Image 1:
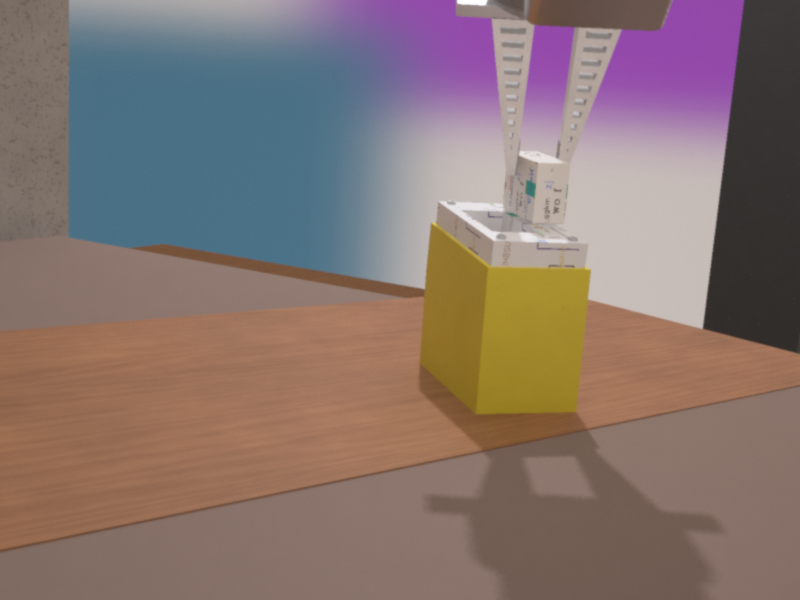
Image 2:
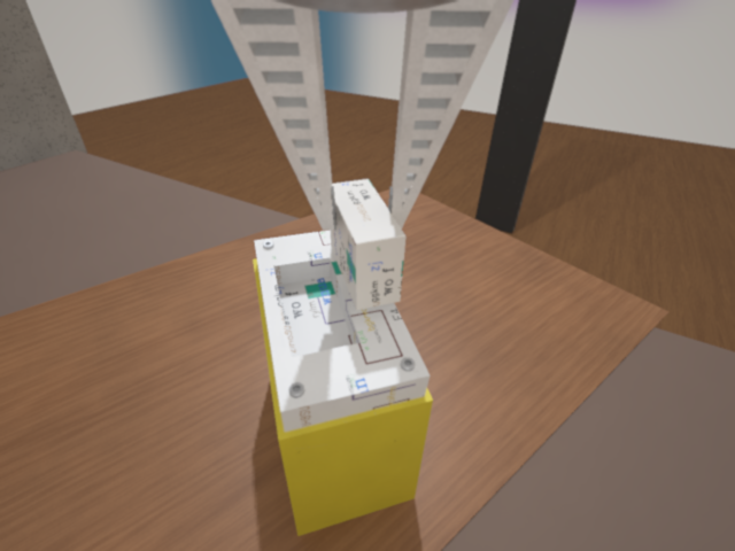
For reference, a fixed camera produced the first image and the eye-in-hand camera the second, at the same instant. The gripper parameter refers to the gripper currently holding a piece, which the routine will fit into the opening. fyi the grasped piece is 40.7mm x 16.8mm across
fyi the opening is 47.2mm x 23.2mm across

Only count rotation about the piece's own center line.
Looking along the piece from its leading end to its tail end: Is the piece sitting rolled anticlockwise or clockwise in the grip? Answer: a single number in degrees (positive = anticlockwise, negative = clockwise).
-17
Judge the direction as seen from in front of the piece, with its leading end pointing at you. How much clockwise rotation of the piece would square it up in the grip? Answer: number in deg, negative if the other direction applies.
-17
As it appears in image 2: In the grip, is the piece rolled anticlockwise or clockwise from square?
Anticlockwise
